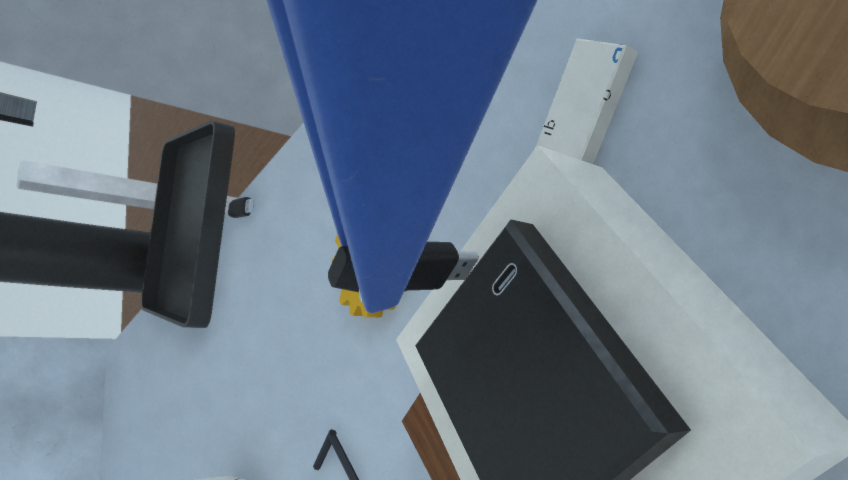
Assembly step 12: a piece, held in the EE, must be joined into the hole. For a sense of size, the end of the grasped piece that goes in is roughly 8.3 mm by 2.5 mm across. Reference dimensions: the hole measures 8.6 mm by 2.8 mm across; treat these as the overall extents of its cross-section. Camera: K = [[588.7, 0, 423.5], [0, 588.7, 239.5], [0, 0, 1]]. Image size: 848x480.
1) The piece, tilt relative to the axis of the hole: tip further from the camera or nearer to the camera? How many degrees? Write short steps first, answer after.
If it were straight, the piece would be seen about 47° from end-on
It's seen about 52° from end-on
Its back end leans 52 - 47 = 5° further from the camera, so its tip points nearer to the camera
=> 5° nearer

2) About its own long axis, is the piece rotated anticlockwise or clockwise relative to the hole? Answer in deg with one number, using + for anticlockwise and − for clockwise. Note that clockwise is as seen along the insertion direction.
-2

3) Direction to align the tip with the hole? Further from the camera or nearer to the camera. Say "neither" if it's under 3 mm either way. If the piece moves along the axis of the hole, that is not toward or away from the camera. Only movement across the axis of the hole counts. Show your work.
Tip at [470, 265], hole at [504, 279]
Gap along the axis ≈ 10.3 mm
Pushed straight in, it lands at [501, 270]
Its miss has a component of 3.9 px further from the camera
Scale that way ≈ 3.06 px/mm
Offset = 3.9 / 3.06 = 1.3 mm
=> neither
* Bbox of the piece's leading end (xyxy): [461, 251, 479, 279]
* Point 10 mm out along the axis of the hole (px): [473, 275]
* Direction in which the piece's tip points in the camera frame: [0.83, 0.02, 0.56]
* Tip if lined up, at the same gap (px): [472, 275]
